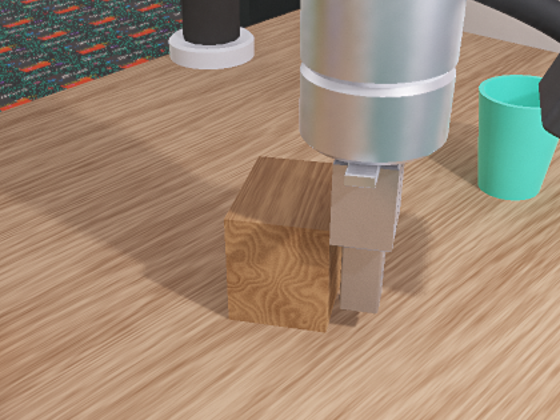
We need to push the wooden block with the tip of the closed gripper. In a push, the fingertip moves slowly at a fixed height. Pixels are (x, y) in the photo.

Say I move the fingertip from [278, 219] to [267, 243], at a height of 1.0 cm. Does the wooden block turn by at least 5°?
Yes.
